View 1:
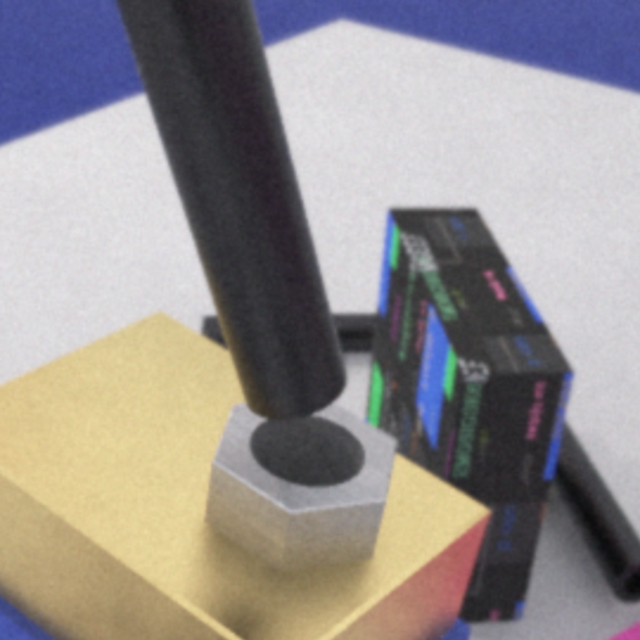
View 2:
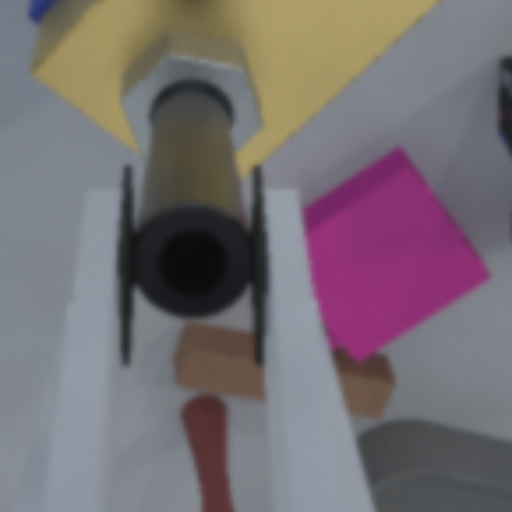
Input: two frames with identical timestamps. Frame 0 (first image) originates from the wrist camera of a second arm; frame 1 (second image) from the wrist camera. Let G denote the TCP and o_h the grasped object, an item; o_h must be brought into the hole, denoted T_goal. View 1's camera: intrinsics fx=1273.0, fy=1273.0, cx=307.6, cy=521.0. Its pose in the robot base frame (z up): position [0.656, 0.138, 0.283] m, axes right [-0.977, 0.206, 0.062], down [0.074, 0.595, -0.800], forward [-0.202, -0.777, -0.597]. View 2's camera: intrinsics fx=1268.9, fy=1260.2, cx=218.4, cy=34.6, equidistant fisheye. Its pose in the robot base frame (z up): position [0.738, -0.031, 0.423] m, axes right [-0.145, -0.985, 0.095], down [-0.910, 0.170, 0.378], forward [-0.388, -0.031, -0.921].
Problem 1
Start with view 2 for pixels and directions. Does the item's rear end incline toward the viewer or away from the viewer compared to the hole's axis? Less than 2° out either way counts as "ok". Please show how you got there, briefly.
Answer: Leading end at (191, 130)
50 mm back along its center line: (191, 178)
If it were straight, that would be at (191, 273)
The difference has a component of 83.4 px toward the viewer
At about 4.53 px/mm, that's 83.4 / 4.53 = 18.4 mm
Its rear end leans asin(18.4 / 50) = 22° that way, so its leading end points away from the viewer
Answer: toward
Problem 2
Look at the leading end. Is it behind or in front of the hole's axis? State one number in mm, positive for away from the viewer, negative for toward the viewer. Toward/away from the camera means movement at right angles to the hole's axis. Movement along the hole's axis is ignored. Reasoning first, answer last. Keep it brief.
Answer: View 2: leading end at (191, 130), hole at (191, 116)
View 1: leading end at (296, 387), hole at (307, 449)
Let g be the gap along the axis, d the offset away from view 2's camera, and s the offset to the right in view 2
s ≈ -0.1 mm
In view 2 it looks 3.0 mm out along the axis: 0.51 g + 0.86 d = 3.0
In view 1 it looks 9.2 mm out along the axis: 0.8 g + 0.1 d + 0.6 s = 9.2
Solving: g = 12.0 mm, d = -3.6 mm
Answer: -3.6
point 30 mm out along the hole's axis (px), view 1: (338, 290)
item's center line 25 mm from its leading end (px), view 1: (256, 248)
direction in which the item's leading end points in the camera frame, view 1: [0.22, 0.73, 0.65]
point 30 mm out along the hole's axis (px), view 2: (191, 191)
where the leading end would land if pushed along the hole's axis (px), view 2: (191, 101)
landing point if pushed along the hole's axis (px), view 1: (285, 447)
